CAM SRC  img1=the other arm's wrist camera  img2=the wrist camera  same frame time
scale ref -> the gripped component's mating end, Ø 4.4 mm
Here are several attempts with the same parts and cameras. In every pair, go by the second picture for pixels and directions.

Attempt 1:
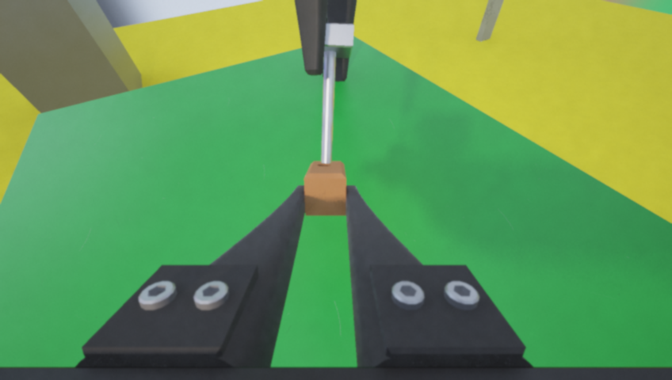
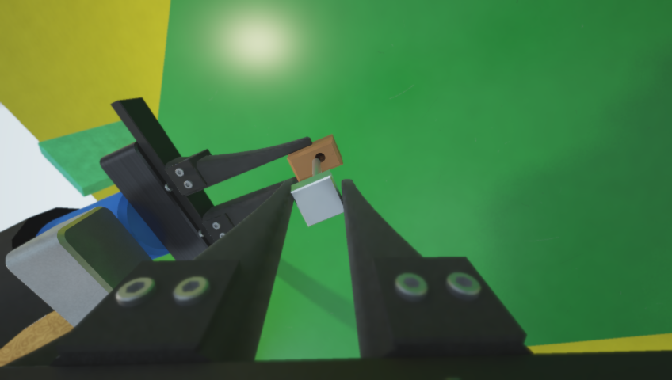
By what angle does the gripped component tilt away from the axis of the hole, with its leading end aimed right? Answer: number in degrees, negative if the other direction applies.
-3.7
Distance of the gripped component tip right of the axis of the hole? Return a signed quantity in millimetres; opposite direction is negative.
-1.8
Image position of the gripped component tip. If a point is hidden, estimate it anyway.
(316,162)
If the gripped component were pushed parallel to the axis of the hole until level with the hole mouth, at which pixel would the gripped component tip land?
(316,161)
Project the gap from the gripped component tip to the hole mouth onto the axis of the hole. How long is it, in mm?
1.6 mm

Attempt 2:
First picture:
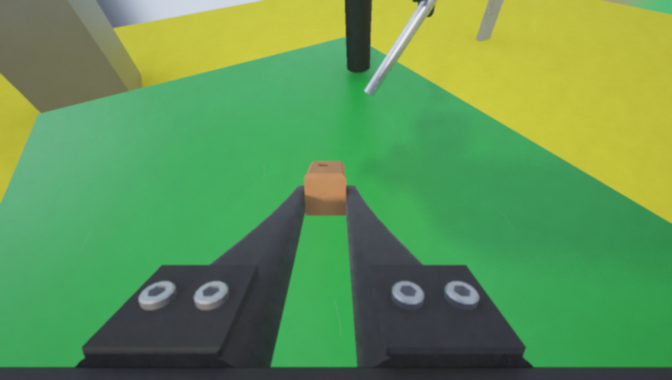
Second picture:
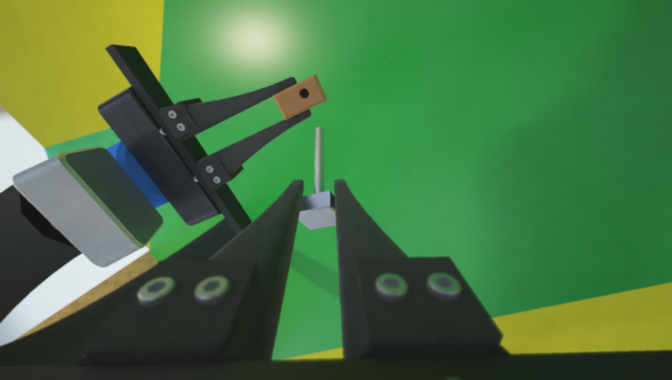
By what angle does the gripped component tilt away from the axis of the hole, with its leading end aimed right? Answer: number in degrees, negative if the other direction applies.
-0.3
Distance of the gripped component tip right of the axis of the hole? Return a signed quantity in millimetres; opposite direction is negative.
9.1
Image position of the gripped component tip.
(319,130)
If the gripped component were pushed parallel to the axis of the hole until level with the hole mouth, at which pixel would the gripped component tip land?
(320,121)
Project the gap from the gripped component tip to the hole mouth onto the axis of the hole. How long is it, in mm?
28.4 mm

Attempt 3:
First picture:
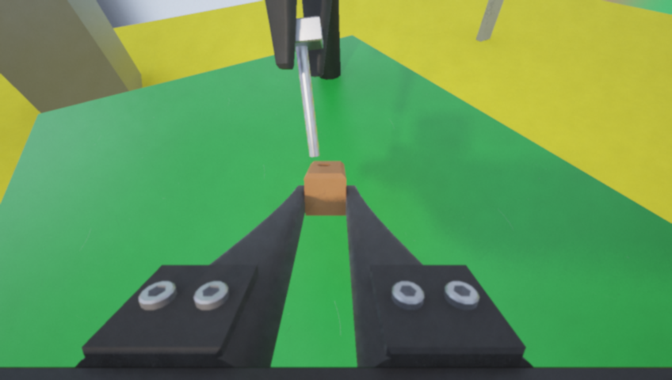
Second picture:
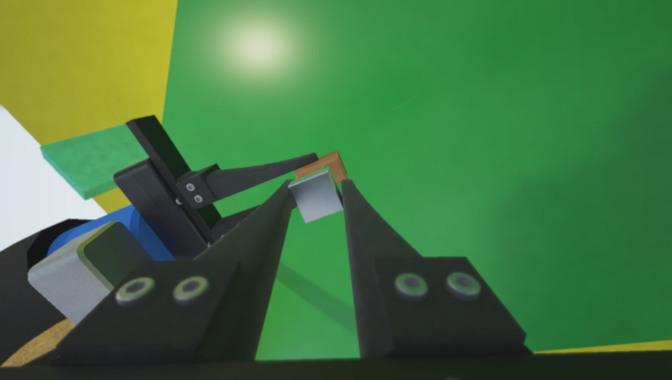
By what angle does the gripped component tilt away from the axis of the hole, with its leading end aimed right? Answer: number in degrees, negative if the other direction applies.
3.6
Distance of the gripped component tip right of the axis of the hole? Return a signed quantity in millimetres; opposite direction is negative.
-0.4
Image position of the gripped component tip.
(325,168)
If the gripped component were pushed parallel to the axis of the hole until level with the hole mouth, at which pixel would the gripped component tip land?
(325,166)
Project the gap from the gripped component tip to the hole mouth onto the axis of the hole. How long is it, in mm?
3.7 mm

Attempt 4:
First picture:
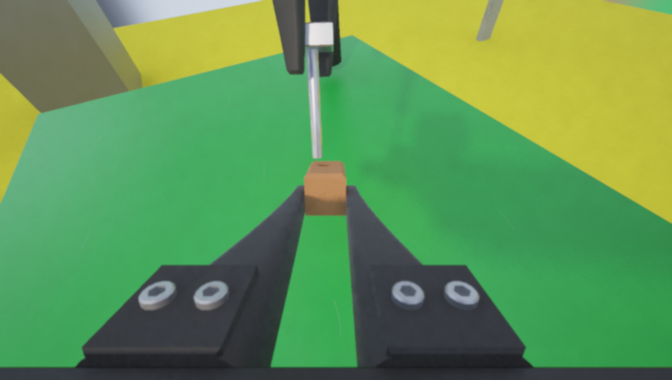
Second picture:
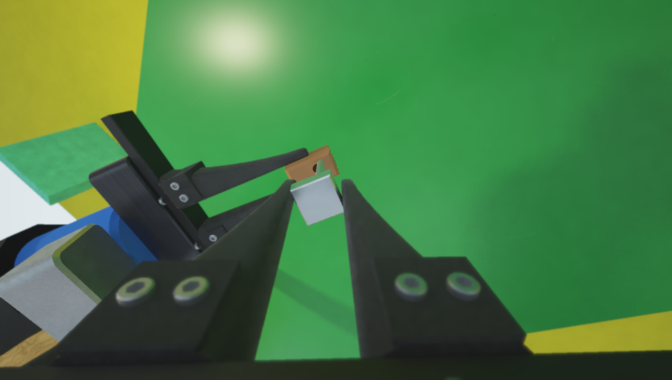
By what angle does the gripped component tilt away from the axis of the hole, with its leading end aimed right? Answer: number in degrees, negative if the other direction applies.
4.1
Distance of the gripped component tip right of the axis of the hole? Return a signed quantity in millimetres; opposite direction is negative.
2.4
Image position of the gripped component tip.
(321,163)
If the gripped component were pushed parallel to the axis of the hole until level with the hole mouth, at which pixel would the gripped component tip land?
(321,161)
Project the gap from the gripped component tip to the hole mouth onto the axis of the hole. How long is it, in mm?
2.7 mm

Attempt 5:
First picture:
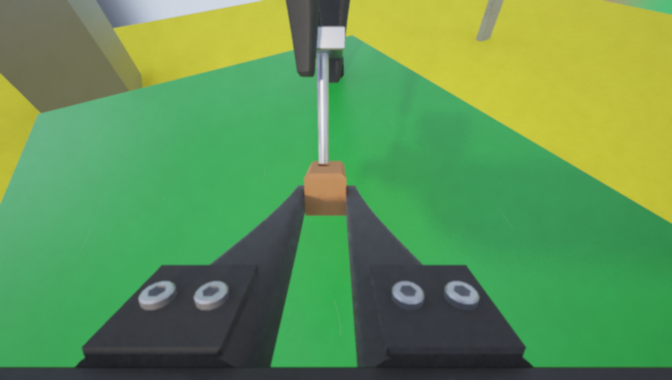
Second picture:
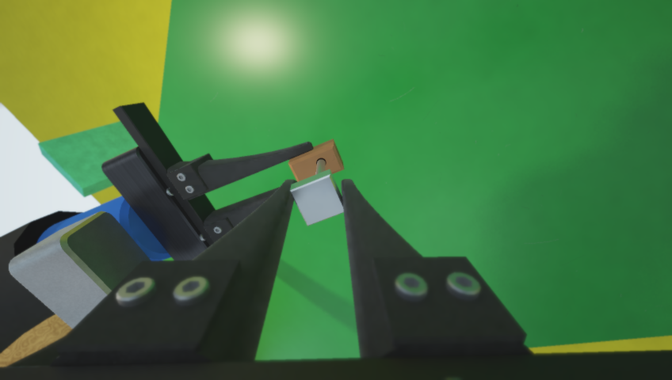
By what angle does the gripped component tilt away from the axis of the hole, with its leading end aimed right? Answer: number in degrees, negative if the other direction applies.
0.0
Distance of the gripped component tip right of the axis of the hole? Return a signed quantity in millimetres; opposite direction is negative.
0.0
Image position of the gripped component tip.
(321,163)
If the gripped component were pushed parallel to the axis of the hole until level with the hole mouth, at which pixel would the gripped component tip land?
(321,162)
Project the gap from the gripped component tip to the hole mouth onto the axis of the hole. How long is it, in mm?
1.0 mm
